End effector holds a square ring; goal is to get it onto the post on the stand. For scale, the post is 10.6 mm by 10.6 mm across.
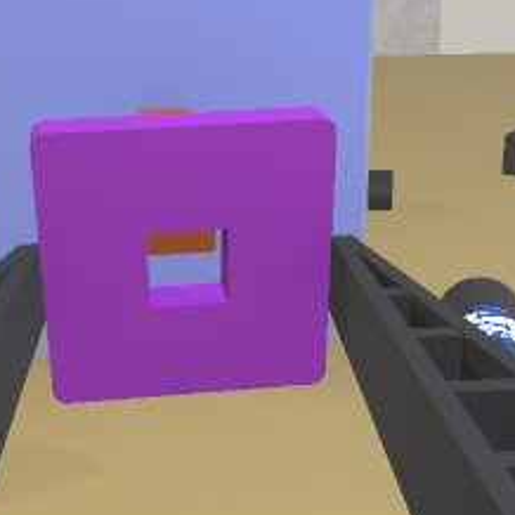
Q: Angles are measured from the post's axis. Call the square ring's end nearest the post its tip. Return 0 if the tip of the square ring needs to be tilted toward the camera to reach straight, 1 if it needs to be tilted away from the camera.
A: 1
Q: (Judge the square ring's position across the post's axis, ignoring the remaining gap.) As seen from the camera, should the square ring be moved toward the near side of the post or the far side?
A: near
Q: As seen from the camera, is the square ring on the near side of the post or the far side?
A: far
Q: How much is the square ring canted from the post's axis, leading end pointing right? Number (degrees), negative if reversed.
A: -3
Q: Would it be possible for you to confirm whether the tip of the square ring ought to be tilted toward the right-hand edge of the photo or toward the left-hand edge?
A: It ought to be tilted toward the right-hand edge.
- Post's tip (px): (180, 221)
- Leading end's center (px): (182, 249)
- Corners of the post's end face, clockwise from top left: (144, 189), (214, 185), (216, 251), (147, 255)
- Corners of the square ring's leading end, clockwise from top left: (29, 120), (324, 105), (314, 360), (54, 380)
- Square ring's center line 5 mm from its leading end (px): (186, 262)
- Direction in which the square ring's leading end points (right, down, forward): [-0.11, -0.43, 0.90]
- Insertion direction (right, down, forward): [-0.05, -0.39, 0.92]
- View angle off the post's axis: 18°
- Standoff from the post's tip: 2 mm
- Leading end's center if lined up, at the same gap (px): (181, 225)
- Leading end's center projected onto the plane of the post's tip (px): (181, 244)
